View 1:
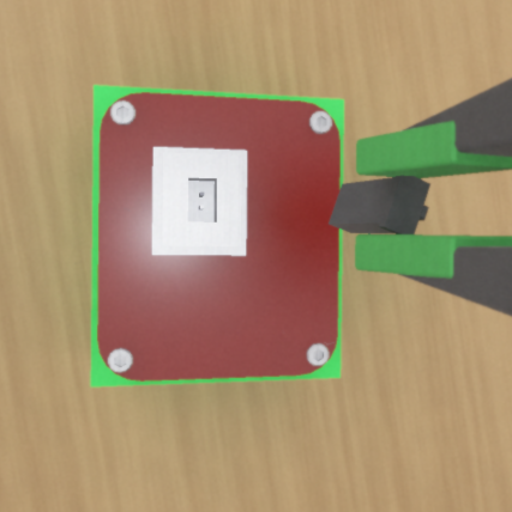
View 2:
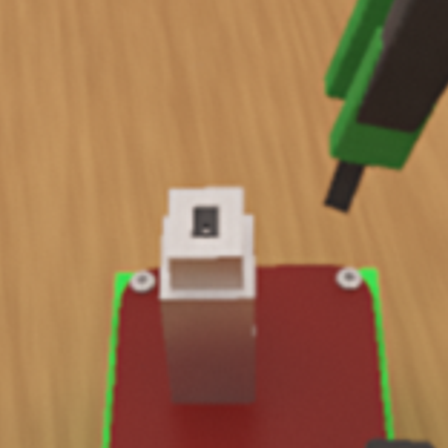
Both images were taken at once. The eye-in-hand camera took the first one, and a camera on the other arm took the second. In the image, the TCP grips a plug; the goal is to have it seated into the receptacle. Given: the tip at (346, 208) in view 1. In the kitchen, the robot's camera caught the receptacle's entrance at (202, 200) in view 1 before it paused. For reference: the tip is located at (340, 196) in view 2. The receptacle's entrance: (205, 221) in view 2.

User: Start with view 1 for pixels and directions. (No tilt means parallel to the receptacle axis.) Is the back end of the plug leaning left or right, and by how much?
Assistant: Right, 12°
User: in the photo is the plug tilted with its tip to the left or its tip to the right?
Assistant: left
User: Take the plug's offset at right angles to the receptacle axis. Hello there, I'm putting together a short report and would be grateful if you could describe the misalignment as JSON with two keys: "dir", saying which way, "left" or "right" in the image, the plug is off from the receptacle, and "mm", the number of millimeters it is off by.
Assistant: {"dir": "right", "mm": 26}
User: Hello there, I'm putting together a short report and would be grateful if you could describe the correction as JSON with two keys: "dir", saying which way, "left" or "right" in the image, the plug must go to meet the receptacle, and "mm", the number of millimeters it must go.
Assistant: {"dir": "left", "mm": 26}
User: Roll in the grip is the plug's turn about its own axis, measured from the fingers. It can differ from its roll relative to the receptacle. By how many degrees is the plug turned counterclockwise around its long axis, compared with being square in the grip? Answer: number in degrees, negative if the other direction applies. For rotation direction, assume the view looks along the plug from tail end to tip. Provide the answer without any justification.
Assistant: -20
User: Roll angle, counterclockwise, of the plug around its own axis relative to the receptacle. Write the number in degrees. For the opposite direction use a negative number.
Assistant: -20
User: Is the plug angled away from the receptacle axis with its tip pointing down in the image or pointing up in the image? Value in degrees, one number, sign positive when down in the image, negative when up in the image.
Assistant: 0
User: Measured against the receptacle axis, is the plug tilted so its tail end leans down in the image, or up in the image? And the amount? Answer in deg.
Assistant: 0°
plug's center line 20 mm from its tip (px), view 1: (396, 205)
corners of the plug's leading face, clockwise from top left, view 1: (341, 183), (364, 193), (350, 233), (327, 224)
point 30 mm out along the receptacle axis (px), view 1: (211, 193)
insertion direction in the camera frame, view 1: [-0.25, -0.01, 0.97]
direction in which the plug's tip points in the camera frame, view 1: [-0.44, -0.01, 0.90]
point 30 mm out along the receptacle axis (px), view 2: (198, 111)
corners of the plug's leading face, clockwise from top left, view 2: (334, 178), (358, 187), (347, 215), (322, 206)
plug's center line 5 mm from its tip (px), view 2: (347, 179)
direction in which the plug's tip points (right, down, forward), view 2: [-0.16, 0.66, 0.74]
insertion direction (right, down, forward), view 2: [0.04, 0.66, 0.75]
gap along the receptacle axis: 8 mm
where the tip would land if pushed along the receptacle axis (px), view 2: (338, 224)
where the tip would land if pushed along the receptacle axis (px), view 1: (337, 209)
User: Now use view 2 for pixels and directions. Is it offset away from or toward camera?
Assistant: Toward
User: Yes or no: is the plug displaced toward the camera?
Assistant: Yes
